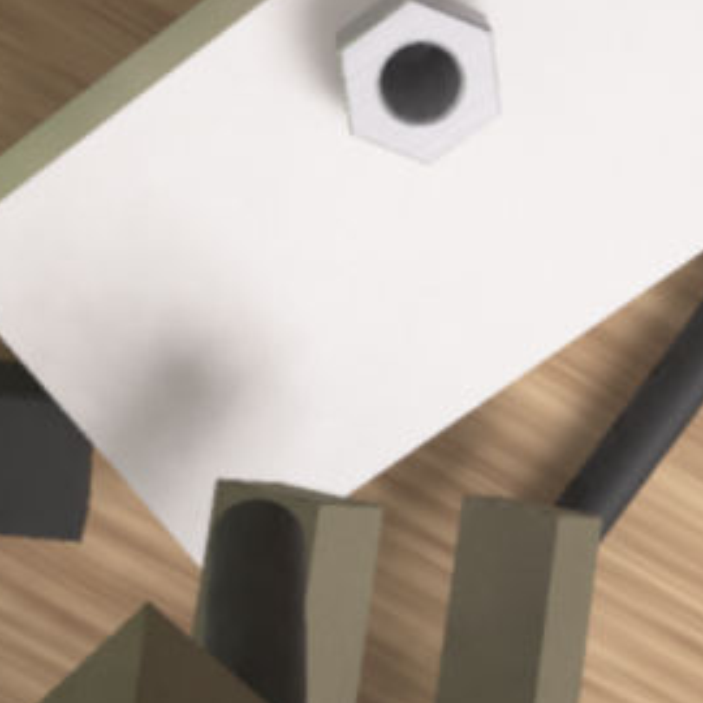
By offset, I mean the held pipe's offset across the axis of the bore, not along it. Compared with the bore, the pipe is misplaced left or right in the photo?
Left

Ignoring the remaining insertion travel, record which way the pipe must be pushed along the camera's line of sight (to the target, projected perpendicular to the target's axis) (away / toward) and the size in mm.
Toward, 24.5 mm
